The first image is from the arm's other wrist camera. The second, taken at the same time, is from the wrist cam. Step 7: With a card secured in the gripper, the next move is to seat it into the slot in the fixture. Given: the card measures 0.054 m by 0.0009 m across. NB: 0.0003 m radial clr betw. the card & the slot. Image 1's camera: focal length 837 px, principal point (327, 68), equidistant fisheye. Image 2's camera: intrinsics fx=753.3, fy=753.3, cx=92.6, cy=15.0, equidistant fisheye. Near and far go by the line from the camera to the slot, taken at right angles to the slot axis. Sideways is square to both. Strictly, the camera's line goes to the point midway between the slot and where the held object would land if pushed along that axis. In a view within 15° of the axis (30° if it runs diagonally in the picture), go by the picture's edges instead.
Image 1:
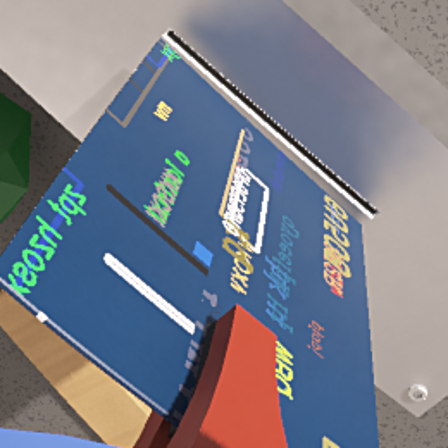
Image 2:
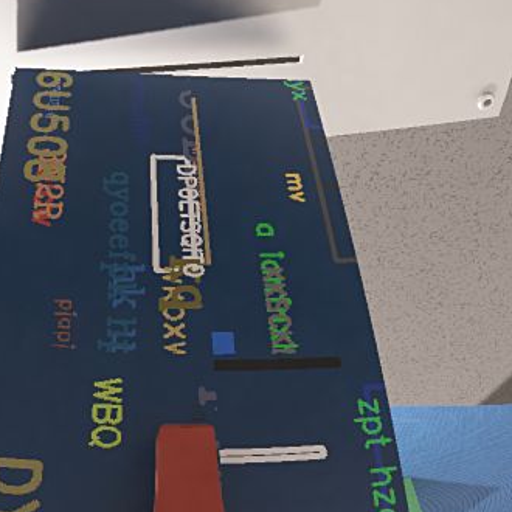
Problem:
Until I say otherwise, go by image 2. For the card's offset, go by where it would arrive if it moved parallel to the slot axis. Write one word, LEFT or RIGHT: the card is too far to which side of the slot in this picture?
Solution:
RIGHT
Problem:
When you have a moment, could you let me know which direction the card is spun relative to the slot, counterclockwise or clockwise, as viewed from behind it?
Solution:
Clockwise
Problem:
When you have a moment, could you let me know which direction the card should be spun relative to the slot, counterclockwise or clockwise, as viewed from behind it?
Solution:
Counterclockwise
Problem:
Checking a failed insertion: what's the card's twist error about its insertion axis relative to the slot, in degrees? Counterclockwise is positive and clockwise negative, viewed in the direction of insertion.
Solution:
-4°
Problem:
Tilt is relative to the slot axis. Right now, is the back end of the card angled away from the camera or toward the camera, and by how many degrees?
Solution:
Away from the camera, 3 degrees
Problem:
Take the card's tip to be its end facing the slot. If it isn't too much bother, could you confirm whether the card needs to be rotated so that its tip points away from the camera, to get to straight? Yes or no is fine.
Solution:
Yes
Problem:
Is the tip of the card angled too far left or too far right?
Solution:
Too far right
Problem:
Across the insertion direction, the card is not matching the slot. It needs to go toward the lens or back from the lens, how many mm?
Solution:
Back from the lens, 1 mm.
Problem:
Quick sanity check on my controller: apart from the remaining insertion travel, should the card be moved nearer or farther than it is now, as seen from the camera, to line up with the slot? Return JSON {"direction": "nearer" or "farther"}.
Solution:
{"direction": "farther"}
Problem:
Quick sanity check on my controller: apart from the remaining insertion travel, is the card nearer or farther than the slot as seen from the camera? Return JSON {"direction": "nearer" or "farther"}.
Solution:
{"direction": "nearer"}
